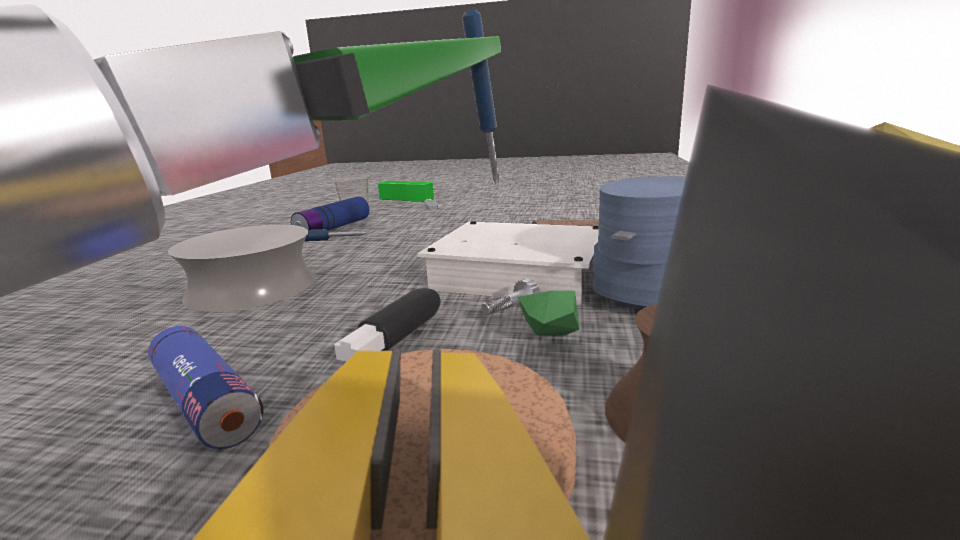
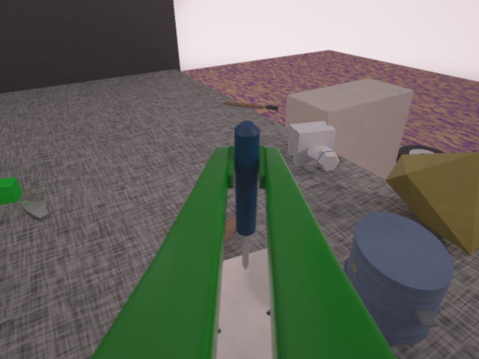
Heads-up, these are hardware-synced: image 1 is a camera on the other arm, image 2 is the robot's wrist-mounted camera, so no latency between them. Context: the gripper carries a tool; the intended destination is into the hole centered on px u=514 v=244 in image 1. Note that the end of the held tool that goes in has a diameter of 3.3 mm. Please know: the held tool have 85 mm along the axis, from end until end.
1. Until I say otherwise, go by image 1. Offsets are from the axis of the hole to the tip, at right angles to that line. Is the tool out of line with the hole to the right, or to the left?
left

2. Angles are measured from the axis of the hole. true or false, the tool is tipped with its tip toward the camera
false

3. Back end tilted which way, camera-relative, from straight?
Toward the camera.

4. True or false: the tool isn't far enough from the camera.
False

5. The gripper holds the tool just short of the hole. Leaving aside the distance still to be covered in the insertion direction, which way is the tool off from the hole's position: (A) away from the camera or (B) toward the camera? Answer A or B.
A

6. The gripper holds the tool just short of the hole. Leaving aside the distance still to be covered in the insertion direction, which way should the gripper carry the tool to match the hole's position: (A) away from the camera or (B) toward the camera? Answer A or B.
B

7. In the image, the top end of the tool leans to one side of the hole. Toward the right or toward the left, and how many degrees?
Toward the left, 6°

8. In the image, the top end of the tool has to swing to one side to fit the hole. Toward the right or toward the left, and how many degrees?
Toward the right, 6°

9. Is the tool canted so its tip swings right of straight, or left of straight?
Right
